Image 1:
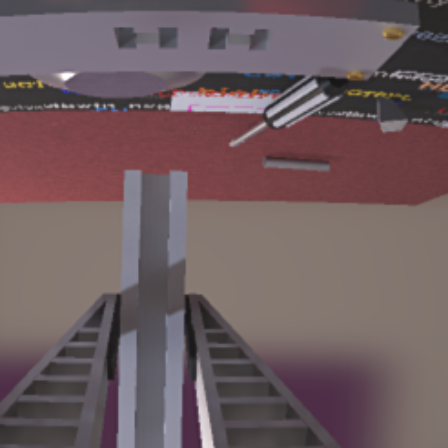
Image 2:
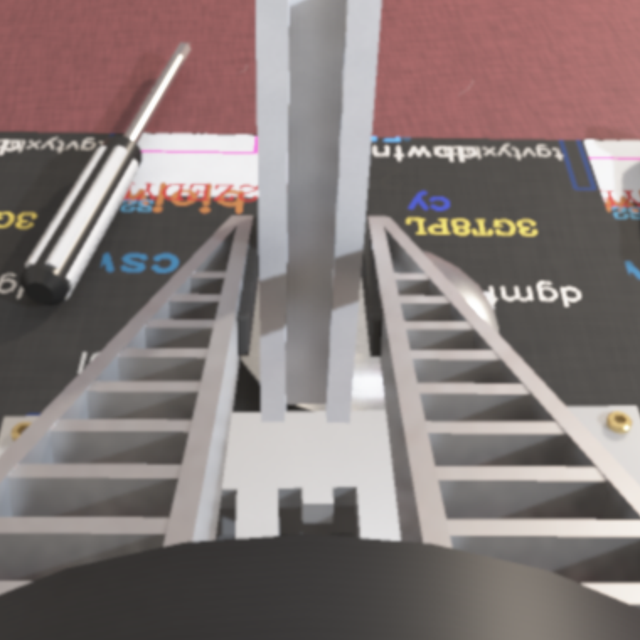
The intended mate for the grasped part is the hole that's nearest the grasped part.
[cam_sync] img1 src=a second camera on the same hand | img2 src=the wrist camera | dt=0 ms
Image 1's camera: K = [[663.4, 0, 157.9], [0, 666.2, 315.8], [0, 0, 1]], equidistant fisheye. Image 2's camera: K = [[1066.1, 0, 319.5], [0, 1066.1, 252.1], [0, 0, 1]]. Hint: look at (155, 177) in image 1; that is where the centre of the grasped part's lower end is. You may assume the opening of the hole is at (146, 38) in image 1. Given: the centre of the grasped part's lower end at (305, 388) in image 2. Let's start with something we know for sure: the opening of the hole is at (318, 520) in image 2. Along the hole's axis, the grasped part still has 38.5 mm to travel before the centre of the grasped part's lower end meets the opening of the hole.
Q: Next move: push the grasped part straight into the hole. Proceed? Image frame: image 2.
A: Not yet. Swing the grasped part's tail end 3° away from the camera, pivoting on its leading end. Move the grasped part 2.8 mm right. Then slide it straight in.
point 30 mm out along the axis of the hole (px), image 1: (145, 145)
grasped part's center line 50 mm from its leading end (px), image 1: (151, 370)
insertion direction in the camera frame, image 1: [0.01, -1.00, -0.06]
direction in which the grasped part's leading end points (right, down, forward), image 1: [0.02, -1.00, 0.00]
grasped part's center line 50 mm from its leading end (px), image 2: (312, 169)
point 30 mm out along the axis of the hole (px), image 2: (320, 419)
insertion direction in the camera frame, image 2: [-0.01, 0.78, 0.63]
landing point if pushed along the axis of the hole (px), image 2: (305, 520)
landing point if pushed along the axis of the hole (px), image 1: (157, 38)
